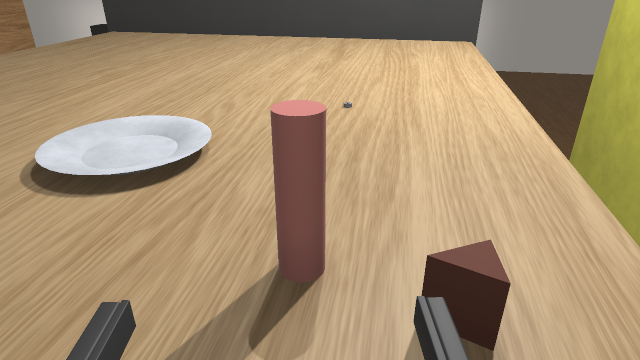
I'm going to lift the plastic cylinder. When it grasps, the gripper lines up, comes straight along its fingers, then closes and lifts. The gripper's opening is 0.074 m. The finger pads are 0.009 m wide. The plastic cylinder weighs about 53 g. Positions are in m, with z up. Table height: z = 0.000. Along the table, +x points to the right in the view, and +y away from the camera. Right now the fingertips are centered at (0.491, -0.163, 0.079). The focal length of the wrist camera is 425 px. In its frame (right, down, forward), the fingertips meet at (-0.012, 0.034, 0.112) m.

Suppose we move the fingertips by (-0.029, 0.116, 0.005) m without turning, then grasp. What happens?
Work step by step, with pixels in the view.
Open fingertips: (165, 138) and (312, 137)
Their height above the table: 0.084 m
Way in: a finger hits the plastic cylinder at (313, 134).
Answer: A finger hits the plastic cylinder on the way in.
